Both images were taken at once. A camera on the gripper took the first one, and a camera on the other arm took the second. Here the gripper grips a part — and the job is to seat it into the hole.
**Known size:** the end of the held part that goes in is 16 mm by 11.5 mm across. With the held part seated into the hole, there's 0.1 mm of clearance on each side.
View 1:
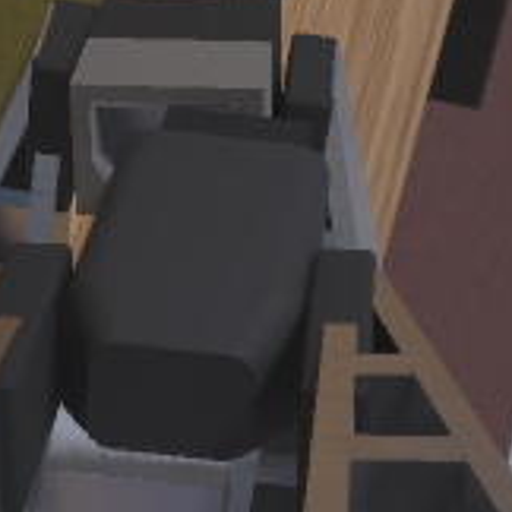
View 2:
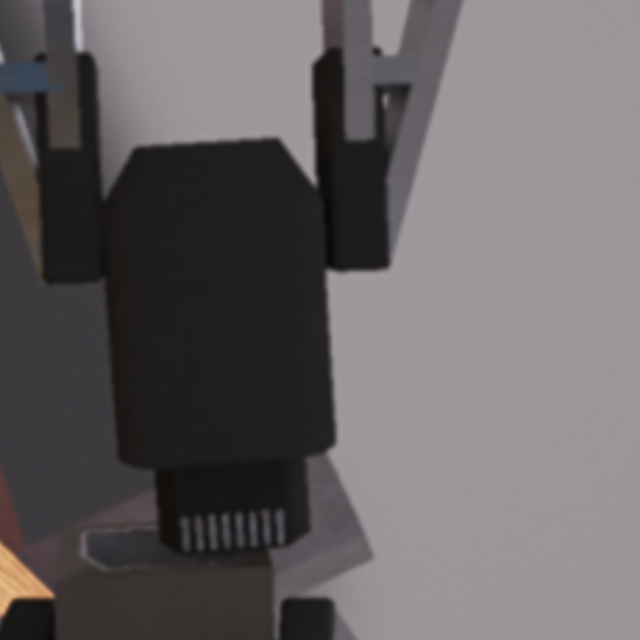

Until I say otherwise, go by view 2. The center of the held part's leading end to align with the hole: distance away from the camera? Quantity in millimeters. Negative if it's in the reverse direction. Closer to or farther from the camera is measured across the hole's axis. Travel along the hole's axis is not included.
-0.2
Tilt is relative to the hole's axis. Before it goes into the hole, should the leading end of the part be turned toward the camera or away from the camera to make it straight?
away
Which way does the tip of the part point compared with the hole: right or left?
Right
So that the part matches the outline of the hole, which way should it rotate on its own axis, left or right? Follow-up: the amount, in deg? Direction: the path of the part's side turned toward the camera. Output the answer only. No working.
5° right
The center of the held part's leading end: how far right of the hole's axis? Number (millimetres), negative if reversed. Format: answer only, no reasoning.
7.7
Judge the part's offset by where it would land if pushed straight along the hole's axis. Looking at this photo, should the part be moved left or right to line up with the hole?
It should be moved left.
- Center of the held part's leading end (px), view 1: (235, 157)
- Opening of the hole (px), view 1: (168, 152)
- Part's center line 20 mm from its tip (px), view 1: (208, 259)
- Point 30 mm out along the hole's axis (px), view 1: (124, 323)
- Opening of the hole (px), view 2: (163, 545)
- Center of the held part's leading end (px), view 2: (235, 535)
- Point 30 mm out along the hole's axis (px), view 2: (152, 265)
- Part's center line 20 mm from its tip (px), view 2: (222, 350)
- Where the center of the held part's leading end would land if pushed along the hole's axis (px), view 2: (235, 540)
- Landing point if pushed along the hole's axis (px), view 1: (236, 154)
